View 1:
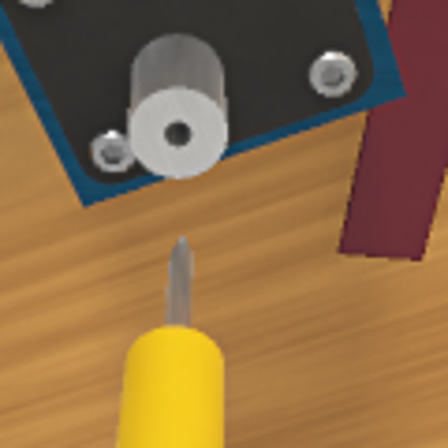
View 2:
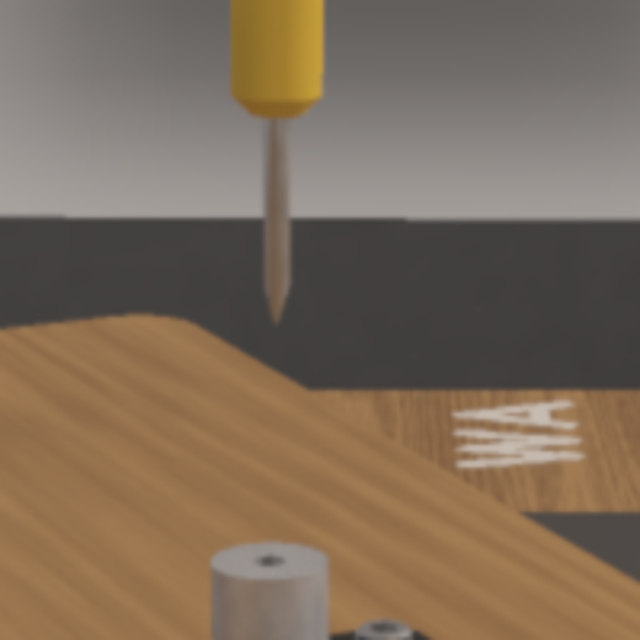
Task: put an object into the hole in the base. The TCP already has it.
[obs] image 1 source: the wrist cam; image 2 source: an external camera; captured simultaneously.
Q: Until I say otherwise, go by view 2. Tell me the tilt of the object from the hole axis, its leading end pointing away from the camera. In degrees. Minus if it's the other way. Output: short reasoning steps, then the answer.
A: If it were straight, the object would be seen about 76° from end-on
It's seen about 78° from end-on
Its tail end leans 78 - 76 = 2° away from the camera, so its leading end points toward the camera
Final answer: -2
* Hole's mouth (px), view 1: (178, 134)
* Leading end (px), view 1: (182, 237)
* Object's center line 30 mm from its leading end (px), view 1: (172, 412)
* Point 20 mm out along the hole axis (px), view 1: (179, 218)
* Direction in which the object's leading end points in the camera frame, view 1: [0.03, -0.62, 0.79]
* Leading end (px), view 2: (276, 323)
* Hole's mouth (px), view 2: (269, 561)
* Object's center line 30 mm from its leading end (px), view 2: (276, 27)
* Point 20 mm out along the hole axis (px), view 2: (267, 375)
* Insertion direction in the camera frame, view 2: [-0.02, 0.94, 0.34]
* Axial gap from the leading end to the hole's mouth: 25.6 mm
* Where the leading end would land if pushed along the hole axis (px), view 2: (279, 561)
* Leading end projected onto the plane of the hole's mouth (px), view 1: (180, 127)

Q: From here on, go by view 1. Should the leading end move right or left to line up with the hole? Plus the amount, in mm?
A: Left, 0.3 mm

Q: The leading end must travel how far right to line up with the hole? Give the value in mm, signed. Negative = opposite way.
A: -0.3
